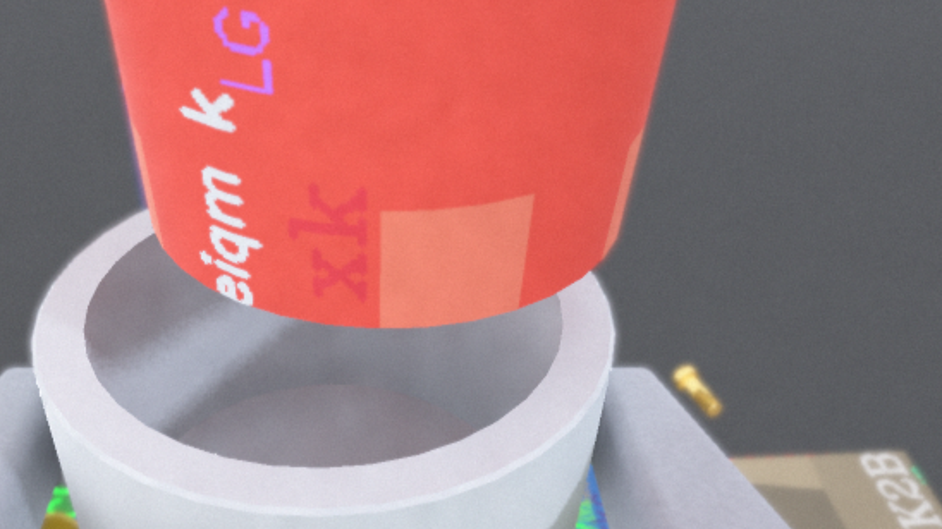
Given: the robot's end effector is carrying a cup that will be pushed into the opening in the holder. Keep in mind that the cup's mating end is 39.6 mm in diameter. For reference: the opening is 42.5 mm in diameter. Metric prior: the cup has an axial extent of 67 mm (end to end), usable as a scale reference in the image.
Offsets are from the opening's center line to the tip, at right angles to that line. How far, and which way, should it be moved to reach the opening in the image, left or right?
5.4 mm left
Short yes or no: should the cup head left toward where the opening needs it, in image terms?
Yes
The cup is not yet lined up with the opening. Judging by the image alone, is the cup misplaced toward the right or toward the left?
Toward the right
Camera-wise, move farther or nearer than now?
Nearer
